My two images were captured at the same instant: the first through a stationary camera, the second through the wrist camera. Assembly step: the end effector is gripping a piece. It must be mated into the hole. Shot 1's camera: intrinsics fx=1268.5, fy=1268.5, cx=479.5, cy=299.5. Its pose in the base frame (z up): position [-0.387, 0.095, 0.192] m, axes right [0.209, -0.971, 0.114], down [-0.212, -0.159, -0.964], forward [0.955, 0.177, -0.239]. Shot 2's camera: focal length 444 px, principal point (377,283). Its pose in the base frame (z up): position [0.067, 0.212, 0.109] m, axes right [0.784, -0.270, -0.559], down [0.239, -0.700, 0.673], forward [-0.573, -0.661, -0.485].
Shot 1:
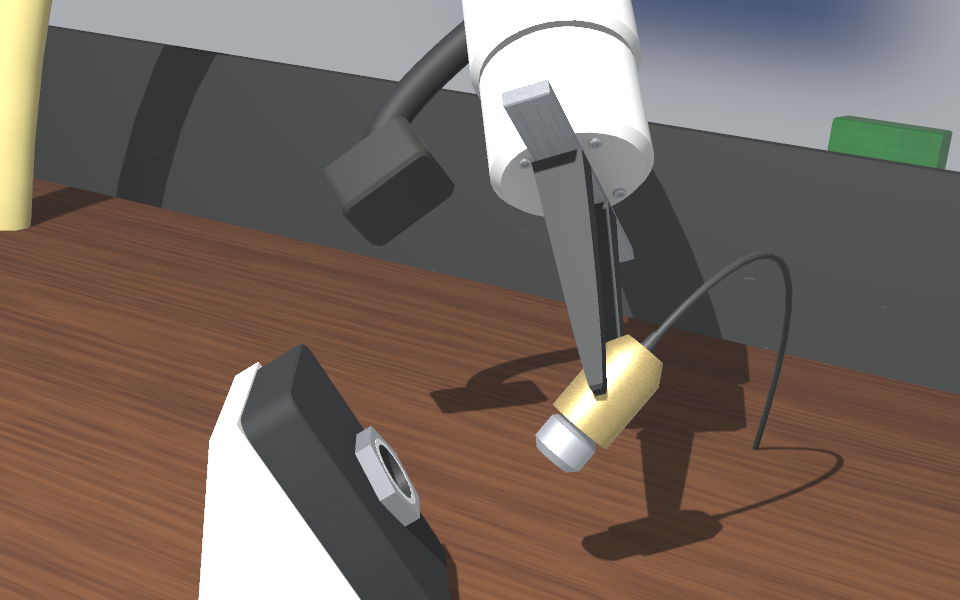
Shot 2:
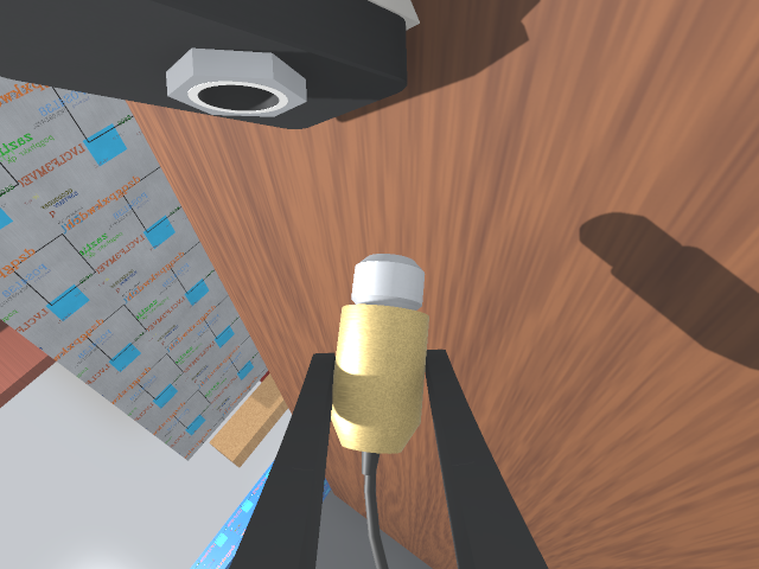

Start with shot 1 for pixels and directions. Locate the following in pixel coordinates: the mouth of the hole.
(395,471)
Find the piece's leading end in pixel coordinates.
(551,459)
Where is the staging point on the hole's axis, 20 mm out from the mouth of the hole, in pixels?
(450,438)
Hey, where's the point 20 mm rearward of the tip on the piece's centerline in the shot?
(591,412)
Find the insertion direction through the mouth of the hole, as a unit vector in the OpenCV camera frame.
[-0.85, 0.52, 0.07]
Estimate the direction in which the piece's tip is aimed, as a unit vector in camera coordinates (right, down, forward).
[-0.65, 0.76, 0.03]
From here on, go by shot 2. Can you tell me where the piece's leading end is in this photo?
(390,260)
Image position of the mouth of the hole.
(239,98)
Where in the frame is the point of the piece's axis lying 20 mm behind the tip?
(383,336)
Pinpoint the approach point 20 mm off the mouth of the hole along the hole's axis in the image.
(244,182)
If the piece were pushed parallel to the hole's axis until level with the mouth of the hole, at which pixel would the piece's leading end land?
(386,102)
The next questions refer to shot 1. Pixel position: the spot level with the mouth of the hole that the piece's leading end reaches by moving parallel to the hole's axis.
(445,522)
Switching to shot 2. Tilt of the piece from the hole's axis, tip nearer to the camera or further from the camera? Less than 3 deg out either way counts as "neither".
Further
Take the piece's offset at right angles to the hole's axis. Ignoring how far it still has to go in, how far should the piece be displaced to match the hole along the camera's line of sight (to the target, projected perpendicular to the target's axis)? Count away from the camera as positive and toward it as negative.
-1.9 mm
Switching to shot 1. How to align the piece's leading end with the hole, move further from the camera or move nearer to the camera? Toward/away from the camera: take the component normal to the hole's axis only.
Nearer
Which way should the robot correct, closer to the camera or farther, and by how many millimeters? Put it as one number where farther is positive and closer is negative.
-29.1 mm
